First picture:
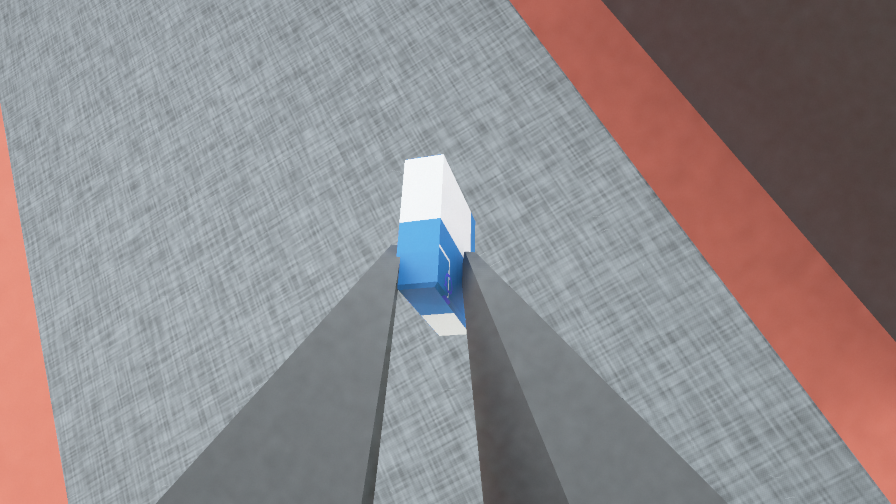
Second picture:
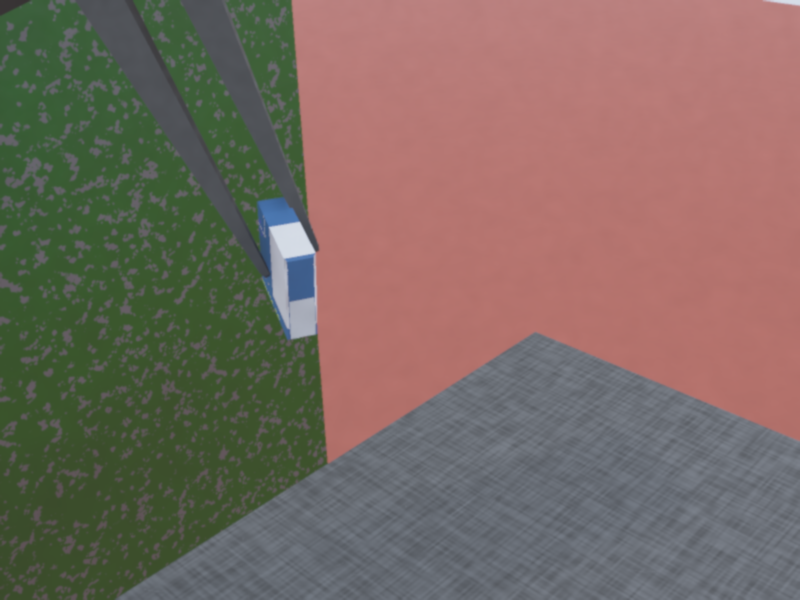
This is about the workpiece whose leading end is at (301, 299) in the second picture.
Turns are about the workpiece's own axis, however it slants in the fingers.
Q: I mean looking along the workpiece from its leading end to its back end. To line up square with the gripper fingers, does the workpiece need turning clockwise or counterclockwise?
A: counterclockwise

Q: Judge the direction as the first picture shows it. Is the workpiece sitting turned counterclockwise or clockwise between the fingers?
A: counterclockwise

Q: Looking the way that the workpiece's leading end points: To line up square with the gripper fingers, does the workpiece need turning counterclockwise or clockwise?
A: clockwise

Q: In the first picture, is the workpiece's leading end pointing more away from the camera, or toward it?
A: away

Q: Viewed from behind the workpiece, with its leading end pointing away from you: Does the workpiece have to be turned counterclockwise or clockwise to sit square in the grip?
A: clockwise
